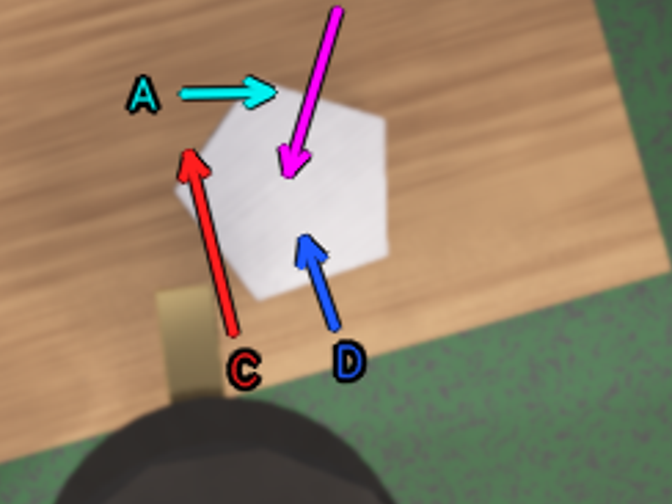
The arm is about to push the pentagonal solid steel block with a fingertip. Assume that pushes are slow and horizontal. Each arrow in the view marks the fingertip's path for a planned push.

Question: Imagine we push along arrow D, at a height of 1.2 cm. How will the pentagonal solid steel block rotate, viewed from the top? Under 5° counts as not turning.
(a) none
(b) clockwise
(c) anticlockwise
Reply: a
